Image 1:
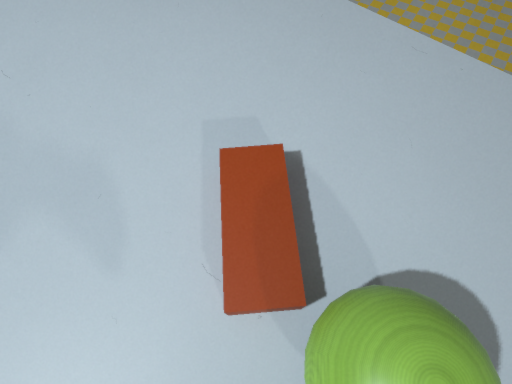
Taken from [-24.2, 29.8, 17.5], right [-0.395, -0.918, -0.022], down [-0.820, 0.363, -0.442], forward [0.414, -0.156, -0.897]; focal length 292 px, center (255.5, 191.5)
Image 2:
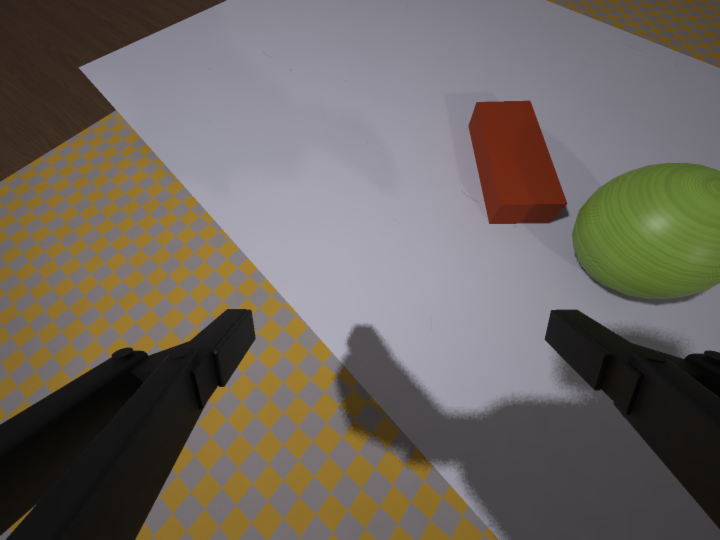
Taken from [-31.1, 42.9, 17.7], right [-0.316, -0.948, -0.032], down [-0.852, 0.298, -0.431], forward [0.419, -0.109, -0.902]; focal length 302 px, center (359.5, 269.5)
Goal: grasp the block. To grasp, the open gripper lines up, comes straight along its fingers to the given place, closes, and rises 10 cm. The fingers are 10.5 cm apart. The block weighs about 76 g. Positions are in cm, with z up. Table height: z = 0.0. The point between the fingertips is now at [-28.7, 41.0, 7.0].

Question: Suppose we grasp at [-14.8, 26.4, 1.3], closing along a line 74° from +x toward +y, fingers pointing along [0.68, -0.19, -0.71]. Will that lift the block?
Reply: Yes.
